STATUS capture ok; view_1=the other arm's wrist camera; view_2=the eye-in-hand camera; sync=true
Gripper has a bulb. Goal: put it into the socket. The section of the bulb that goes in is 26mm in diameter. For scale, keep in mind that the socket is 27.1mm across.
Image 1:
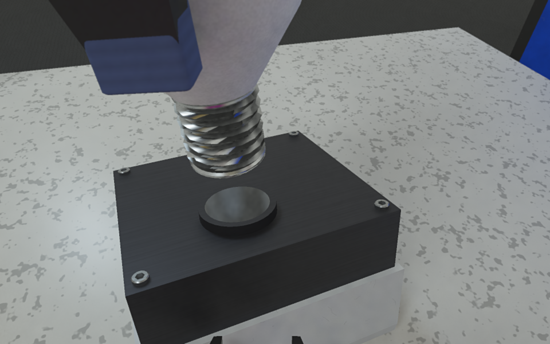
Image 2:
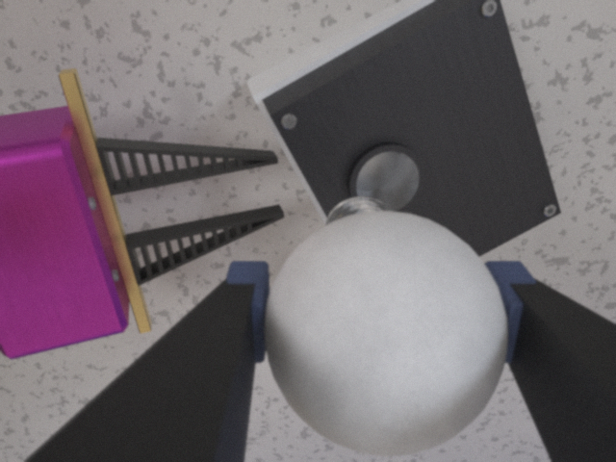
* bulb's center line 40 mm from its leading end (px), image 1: [203, 34]
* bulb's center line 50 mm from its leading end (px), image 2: [377, 306]
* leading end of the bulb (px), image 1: [228, 155]
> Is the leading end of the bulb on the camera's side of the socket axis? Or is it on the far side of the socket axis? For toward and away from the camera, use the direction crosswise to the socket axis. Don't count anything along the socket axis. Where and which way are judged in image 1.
camera's side
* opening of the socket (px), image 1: [237, 203]
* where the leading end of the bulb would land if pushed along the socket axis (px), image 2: [339, 194]
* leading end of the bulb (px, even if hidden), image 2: [359, 228]
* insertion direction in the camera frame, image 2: [-0.18, -0.43, 0.88]
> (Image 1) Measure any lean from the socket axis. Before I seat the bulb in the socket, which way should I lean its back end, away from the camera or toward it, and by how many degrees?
Away from the camera, by 10 degrees.
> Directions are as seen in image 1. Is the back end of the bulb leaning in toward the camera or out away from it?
toward
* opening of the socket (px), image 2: [387, 183]
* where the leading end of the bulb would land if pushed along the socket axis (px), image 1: [238, 233]
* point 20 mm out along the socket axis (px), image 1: [232, 160]
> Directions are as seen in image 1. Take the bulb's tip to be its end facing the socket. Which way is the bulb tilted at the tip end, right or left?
Right
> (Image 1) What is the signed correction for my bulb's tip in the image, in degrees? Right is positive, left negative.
-3°
